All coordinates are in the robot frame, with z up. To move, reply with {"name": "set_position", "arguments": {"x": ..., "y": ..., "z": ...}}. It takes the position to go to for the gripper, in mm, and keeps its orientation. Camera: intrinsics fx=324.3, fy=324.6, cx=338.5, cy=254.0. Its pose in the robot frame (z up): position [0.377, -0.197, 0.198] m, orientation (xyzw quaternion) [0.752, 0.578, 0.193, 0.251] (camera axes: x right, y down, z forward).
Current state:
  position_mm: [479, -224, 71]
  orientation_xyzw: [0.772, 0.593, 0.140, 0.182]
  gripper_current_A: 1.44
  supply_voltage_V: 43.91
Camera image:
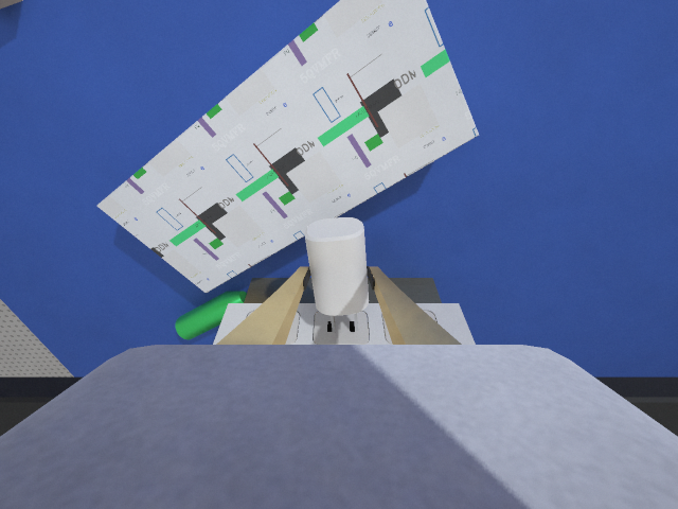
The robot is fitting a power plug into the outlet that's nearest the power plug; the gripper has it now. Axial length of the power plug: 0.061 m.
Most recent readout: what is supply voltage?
43.91 V
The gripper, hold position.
{"name": "set_position", "arguments": {"x": 479, "y": -224, "z": 71}}
